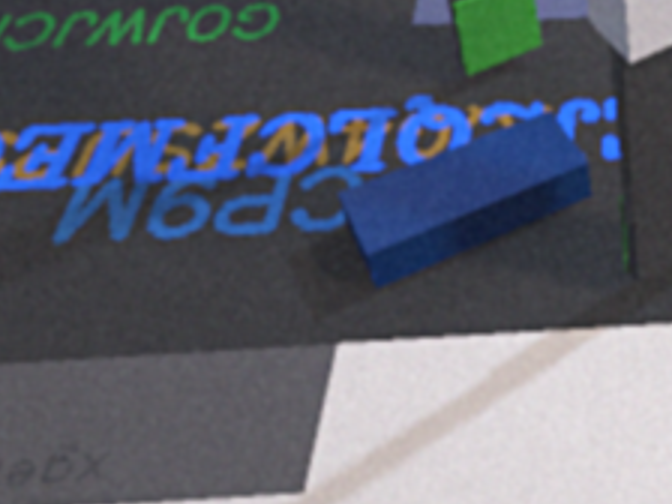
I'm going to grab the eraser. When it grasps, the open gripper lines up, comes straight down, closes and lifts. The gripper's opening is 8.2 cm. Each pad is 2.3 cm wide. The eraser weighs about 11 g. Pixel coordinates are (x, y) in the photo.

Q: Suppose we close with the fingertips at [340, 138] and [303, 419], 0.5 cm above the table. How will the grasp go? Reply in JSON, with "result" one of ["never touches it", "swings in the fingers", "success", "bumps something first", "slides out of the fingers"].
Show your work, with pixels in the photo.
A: Way in: clear.
The fingers overlap it by 0.7 cm from their tips.
They meet a corner or a slope.
That's too steep for friction to hold.
Answer: {"result": "slides out of the fingers"}
